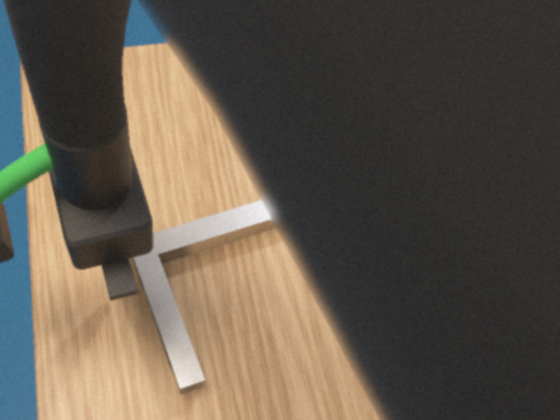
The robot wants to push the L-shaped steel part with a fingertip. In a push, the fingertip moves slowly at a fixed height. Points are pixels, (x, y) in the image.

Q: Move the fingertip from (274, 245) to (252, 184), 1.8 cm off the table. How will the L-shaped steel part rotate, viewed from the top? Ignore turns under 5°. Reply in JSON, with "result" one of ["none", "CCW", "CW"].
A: {"result": "CCW"}
